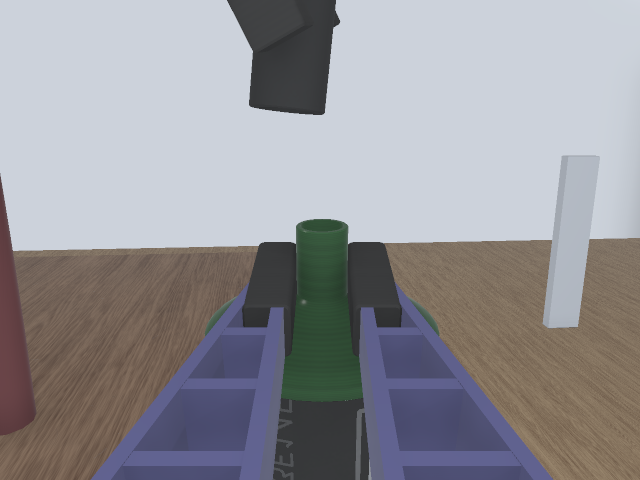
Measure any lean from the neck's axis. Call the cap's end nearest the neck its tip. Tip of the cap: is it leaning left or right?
Left.
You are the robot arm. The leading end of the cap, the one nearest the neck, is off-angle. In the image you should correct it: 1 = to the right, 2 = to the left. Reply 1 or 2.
1
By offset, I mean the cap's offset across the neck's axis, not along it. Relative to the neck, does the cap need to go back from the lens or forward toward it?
Forward toward the lens, 7.5 mm.
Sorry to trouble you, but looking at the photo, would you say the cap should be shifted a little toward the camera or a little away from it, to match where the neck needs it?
toward
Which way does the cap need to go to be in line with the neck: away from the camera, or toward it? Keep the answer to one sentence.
It needs to go toward the camera.
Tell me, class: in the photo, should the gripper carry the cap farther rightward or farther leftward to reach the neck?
It should carry it farther rightward.
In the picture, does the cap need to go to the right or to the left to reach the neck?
It needs to go to the right.
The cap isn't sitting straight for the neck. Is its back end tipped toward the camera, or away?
Away
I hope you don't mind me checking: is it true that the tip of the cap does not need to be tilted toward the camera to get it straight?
Yes
